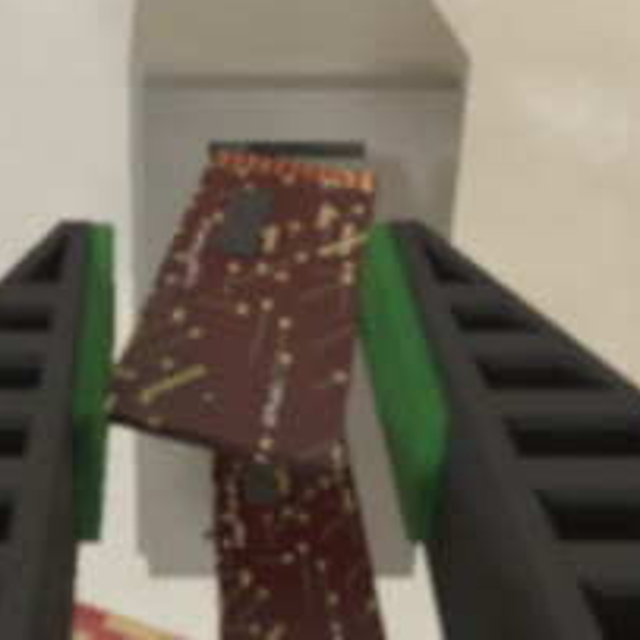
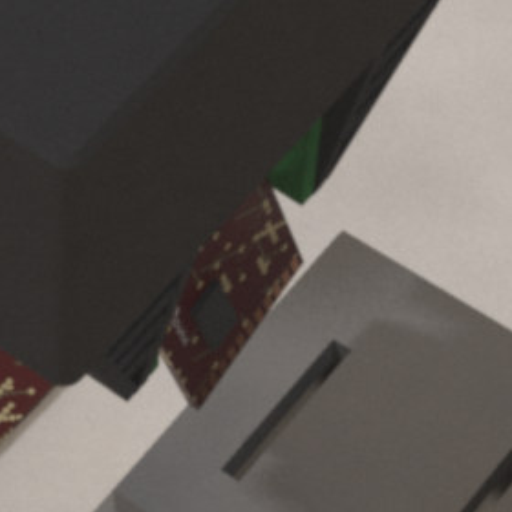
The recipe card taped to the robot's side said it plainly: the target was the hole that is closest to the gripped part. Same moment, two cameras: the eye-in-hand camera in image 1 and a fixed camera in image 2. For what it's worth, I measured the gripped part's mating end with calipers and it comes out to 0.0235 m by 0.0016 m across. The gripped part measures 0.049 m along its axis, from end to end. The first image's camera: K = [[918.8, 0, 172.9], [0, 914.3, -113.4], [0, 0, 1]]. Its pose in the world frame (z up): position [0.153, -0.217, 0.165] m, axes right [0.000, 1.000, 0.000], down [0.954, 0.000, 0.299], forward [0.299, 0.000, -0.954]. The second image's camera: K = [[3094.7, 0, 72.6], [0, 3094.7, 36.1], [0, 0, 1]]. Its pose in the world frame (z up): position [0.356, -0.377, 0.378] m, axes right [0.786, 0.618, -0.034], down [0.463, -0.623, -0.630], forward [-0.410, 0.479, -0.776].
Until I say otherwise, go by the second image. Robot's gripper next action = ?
Swing the gripped part's back end 10.4° right and 12.7° away from the camera, pivoting on its tip. Shift the gripped part 5.3 mm right and 2.7 mm towards the camera. Then guide it straight in.

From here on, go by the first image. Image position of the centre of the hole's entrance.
(286, 149)

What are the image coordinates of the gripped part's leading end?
(293, 166)

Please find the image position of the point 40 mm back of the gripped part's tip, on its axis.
(231, 377)

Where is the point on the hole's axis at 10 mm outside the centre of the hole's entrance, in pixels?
(294, 188)

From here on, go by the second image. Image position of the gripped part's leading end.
(246, 333)

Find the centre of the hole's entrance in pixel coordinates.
(286, 409)

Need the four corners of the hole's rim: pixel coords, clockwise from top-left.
(333, 338), (351, 350), (239, 481), (220, 469)

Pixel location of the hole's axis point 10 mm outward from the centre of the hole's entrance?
(288, 366)

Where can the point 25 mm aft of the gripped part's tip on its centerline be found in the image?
(209, 258)

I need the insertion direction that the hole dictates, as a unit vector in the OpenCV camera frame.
[0.03, 0.63, 0.78]

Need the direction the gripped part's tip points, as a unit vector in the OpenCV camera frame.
[0.23, 0.44, 0.87]

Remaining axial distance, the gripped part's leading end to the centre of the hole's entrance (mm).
13.1 mm

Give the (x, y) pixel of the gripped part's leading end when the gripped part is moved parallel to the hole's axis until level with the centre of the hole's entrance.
(245, 389)

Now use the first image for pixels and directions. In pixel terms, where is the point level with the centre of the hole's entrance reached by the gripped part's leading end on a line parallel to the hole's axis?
(283, 117)

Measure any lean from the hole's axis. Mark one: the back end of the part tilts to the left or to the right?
left

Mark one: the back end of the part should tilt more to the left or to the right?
right

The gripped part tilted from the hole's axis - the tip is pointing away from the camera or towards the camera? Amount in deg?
Away, 5.1°

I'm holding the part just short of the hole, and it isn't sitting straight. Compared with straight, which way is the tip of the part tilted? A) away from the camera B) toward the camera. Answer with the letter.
A
